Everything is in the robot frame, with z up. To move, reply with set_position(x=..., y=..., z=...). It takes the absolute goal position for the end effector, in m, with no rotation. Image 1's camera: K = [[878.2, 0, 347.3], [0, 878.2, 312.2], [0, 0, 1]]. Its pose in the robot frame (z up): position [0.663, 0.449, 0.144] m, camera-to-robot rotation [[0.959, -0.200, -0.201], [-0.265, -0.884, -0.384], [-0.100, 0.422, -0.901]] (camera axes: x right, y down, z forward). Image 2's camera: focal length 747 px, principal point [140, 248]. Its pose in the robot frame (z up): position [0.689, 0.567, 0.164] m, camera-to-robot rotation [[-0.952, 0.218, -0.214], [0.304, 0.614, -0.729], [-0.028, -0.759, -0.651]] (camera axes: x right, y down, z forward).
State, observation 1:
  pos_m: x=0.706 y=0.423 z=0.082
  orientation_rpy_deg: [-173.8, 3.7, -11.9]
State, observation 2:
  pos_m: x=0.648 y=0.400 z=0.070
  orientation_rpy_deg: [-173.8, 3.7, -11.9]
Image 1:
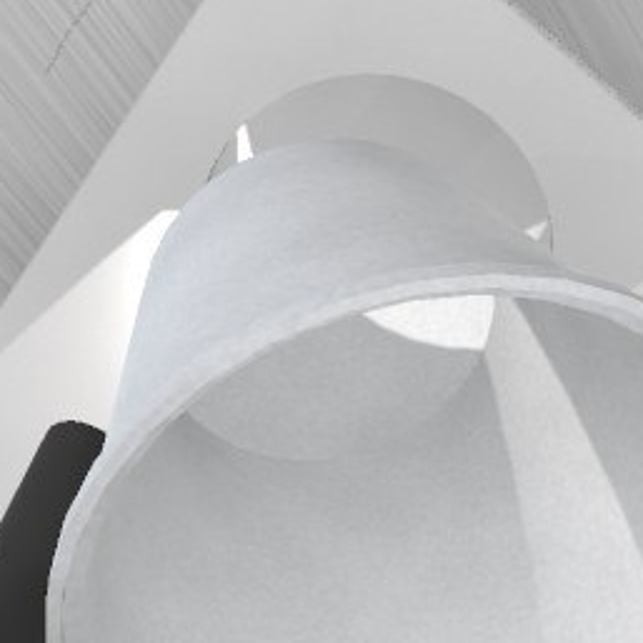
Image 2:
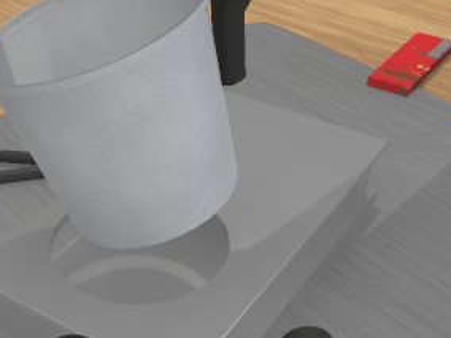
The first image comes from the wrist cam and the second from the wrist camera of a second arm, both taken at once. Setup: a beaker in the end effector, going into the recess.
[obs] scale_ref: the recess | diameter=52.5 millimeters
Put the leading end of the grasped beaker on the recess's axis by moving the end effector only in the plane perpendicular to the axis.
set_position(x=0.653, y=0.401, z=0.070)
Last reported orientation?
[-173.8, 3.7, -11.9]
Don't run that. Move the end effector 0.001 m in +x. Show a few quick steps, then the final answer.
Now at x=0.648 y=0.400 z=0.070
Move by x=0.001 y=0.000 z=0.000
x: 0.648 + 0.001 = 0.649
y: 0.400 + 0.000 = 0.400
z: 0.070 + 0.000 = 0.070
So: set_position(x=0.649, y=0.400, z=0.070)
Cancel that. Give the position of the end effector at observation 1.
x=0.706 y=0.423 z=0.082
